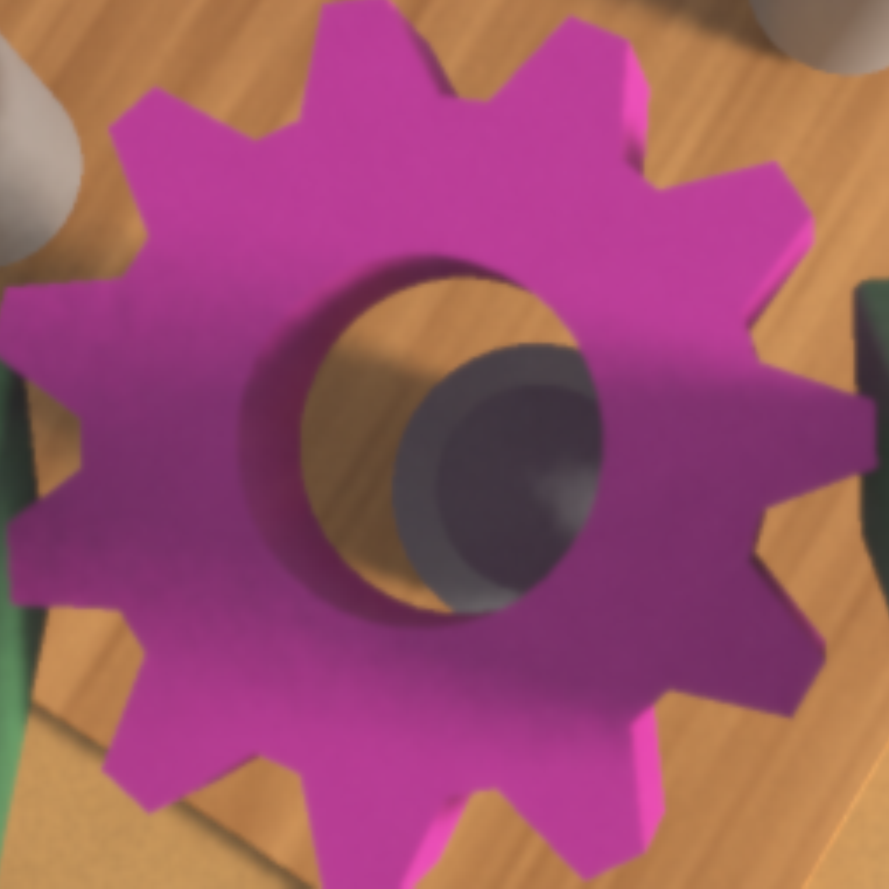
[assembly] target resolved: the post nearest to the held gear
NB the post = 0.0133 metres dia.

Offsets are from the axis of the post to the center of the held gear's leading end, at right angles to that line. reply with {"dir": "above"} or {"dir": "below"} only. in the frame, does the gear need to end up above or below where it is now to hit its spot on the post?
{"dir": "below"}
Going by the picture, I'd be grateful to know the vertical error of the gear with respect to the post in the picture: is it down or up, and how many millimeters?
Up, 1.8 mm
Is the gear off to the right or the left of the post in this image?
The left
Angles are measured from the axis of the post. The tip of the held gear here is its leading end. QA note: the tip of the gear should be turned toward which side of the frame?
Left
